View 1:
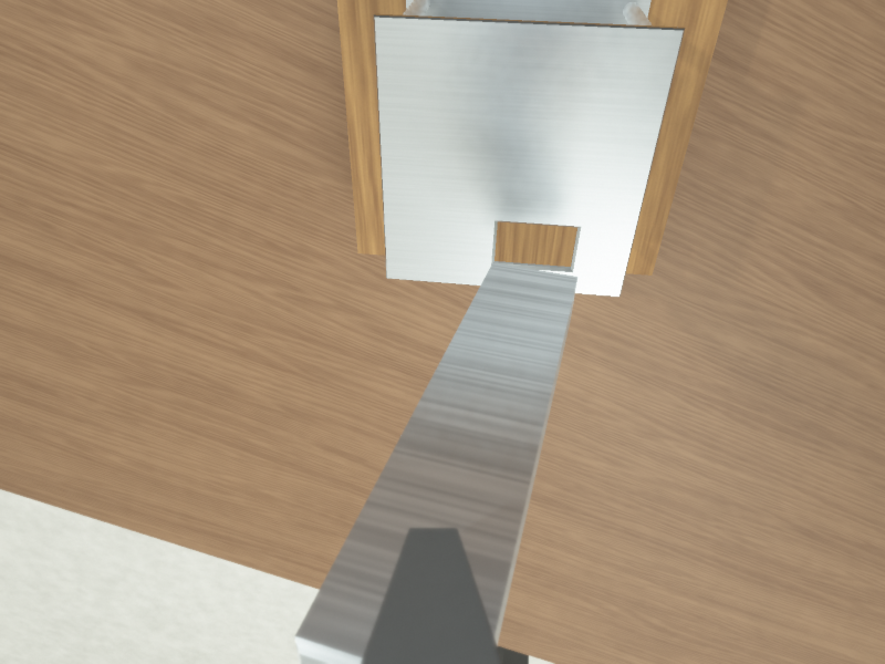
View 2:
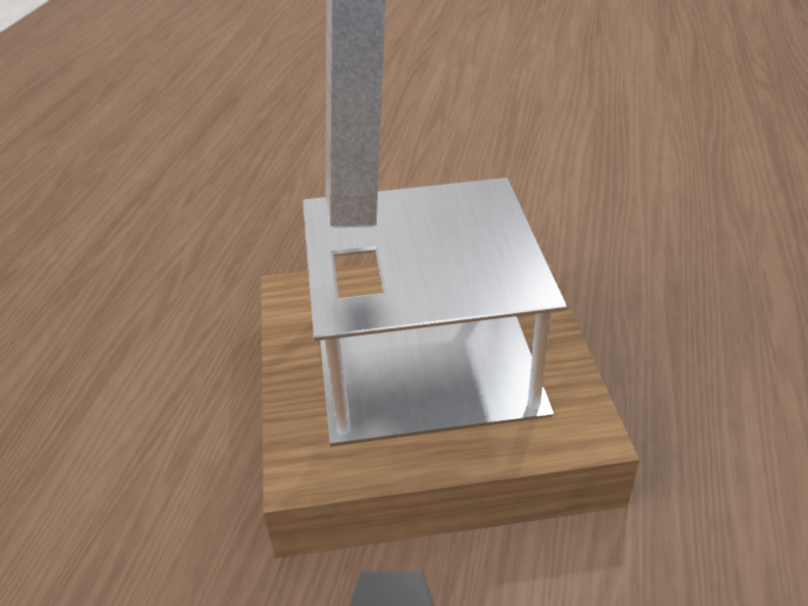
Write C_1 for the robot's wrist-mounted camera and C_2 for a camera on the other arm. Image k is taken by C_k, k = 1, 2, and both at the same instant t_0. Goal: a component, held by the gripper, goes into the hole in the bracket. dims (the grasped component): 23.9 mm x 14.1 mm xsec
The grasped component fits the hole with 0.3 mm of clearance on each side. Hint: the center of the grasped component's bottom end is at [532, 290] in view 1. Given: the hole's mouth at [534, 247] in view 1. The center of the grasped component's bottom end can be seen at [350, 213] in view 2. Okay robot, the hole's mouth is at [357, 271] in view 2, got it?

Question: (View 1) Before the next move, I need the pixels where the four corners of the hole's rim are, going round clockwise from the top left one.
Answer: [497, 223], [577, 228], [570, 270], [494, 264]
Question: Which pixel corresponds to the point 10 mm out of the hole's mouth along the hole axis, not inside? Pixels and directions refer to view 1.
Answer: [534, 263]
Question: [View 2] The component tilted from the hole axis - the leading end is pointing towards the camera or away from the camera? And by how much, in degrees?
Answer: towards, 10°
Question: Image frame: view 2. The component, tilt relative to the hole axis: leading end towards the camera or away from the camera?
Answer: towards
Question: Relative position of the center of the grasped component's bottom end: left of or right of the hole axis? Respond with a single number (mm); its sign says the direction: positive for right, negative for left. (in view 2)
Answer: -0.6
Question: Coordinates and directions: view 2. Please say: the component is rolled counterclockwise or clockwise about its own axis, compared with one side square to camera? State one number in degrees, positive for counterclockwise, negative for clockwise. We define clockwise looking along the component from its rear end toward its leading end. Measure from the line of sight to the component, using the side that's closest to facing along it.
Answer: 5
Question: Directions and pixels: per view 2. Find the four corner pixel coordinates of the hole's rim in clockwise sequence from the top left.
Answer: [333, 252], [375, 247], [383, 291], [338, 297]
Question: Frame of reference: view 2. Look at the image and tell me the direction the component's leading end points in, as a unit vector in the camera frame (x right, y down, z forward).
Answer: [-0.05, 0.86, 0.50]
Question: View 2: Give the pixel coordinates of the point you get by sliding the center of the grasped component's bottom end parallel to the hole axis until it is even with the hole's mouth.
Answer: [355, 270]
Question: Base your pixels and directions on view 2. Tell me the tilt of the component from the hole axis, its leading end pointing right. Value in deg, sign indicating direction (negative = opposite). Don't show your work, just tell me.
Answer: -6
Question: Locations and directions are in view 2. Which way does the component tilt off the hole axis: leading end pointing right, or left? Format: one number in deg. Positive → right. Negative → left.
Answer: -6
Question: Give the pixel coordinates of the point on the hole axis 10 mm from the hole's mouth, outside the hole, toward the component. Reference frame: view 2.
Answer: [355, 247]
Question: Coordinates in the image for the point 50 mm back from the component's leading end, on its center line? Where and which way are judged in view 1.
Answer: [495, 392]
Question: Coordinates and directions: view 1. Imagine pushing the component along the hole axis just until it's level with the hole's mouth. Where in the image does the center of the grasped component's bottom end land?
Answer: [532, 248]
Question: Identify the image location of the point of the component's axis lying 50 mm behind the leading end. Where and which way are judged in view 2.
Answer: [353, 53]
